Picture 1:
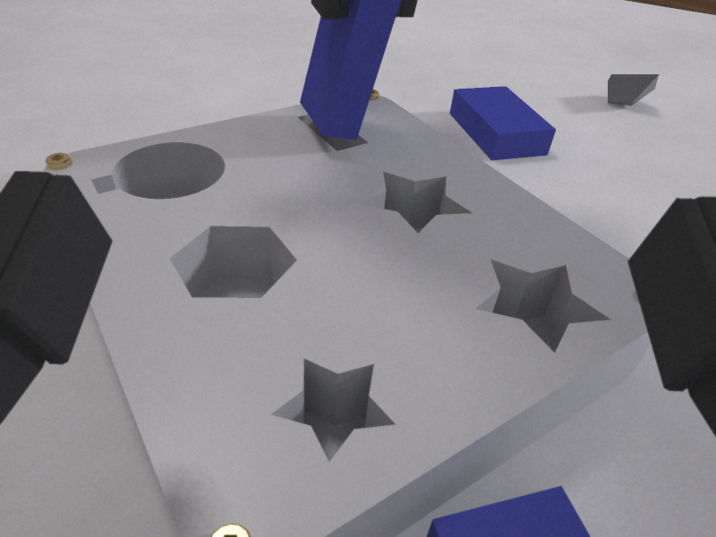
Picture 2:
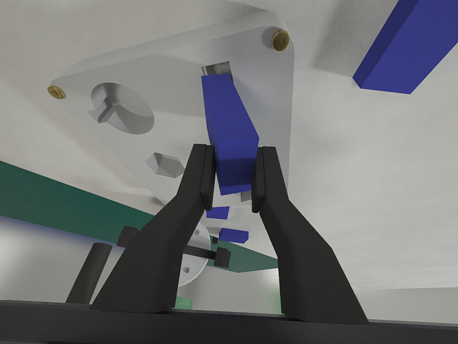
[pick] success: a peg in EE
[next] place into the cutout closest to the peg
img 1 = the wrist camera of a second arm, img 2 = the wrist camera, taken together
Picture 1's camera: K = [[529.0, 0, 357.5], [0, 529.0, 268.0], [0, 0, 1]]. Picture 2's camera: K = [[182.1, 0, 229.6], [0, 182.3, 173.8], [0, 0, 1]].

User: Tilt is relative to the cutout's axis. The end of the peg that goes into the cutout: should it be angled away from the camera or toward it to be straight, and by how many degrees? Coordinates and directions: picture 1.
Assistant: Away from the camera, 7°

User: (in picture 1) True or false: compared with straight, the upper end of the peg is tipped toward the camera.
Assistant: False

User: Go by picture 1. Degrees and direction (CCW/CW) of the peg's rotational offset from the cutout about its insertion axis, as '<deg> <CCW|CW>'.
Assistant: 13 CW

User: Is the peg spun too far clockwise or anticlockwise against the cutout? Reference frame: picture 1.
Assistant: clockwise

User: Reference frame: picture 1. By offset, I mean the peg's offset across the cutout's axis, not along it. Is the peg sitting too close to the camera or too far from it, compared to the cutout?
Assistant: Too close

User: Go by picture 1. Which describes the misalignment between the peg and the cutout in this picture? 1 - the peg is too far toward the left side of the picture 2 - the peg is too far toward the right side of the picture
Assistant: 1

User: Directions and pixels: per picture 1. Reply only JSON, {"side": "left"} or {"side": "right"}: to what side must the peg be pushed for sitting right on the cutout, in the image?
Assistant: {"side": "right"}

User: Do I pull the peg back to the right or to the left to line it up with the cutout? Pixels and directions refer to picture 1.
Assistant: right

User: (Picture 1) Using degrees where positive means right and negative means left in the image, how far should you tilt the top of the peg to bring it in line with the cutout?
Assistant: -14°

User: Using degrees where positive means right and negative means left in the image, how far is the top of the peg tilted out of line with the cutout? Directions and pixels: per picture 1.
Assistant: 14°

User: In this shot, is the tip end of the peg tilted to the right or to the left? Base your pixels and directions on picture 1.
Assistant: It's tilted to the left.
